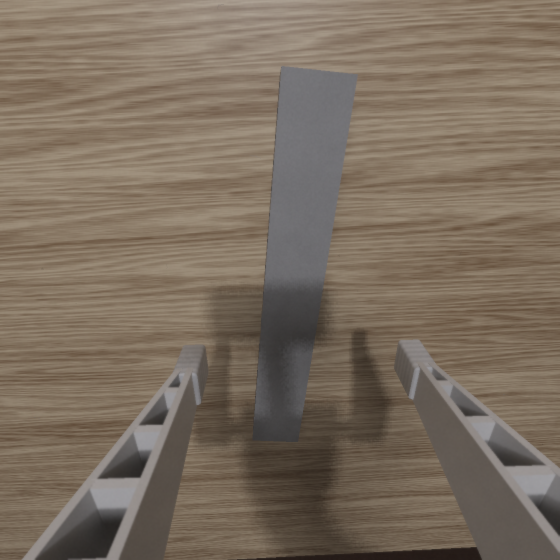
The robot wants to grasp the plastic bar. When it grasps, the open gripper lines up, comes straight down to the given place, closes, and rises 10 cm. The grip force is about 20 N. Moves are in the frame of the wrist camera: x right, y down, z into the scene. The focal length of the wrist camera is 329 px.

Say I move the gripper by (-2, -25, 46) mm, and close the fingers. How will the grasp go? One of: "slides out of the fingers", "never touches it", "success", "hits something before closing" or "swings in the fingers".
success

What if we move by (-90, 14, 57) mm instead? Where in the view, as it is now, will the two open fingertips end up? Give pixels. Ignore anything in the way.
(64, 360) and (193, 357)

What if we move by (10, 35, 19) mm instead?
(240, 429) and (402, 424)
